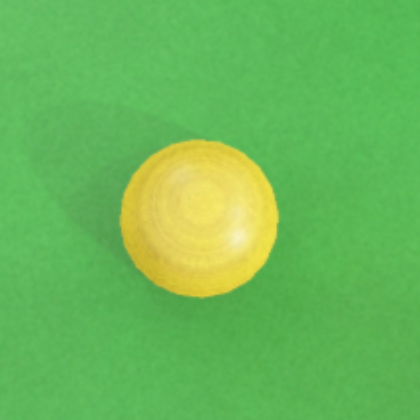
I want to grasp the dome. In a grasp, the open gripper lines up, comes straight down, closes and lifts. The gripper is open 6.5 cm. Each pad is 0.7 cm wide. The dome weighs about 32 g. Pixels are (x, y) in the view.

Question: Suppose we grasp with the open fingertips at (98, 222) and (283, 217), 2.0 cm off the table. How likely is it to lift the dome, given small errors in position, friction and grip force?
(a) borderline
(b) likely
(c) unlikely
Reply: c
